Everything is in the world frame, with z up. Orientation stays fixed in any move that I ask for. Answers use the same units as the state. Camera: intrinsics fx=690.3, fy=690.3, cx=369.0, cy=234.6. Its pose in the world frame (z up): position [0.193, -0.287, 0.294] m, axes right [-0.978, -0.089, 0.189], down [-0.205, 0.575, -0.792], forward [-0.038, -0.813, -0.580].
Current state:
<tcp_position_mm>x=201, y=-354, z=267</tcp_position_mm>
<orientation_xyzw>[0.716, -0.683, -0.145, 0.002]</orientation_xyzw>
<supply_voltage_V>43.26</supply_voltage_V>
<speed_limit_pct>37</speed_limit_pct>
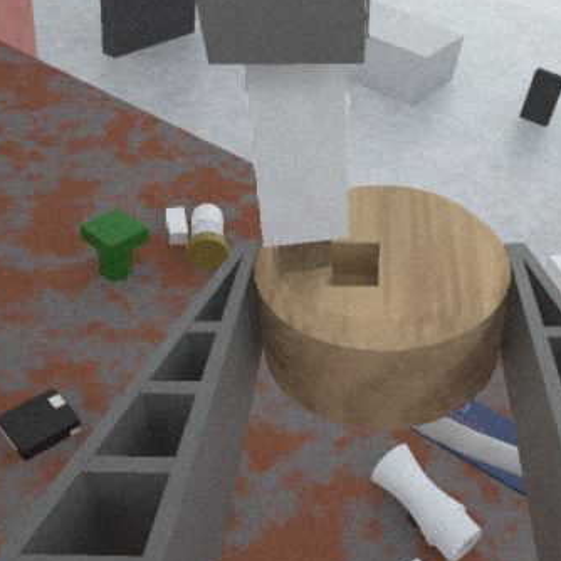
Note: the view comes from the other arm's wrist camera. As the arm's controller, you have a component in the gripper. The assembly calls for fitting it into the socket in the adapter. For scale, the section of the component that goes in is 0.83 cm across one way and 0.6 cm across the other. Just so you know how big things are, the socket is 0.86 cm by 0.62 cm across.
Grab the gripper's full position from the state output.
x=201, y=-354, z=267
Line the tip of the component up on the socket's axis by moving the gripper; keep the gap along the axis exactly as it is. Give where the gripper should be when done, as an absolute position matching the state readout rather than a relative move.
x=195, y=-354, z=268
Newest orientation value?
[0.716, -0.683, -0.145, 0.002]
